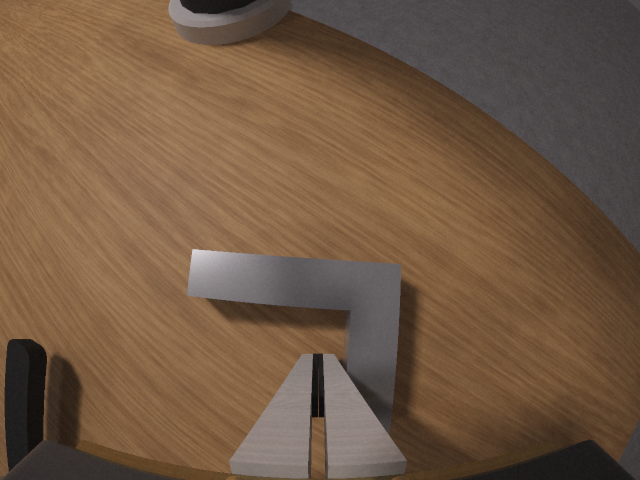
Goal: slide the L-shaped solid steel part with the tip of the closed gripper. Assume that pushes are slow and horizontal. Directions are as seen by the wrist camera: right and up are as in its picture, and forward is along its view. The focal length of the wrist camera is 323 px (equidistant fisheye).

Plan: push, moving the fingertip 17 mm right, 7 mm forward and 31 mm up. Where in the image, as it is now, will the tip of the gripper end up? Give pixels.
(357, 292)

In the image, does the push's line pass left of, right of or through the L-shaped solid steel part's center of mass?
Right of it

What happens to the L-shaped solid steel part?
It slides, and turns counterclockwise by about 20° (seen from above).
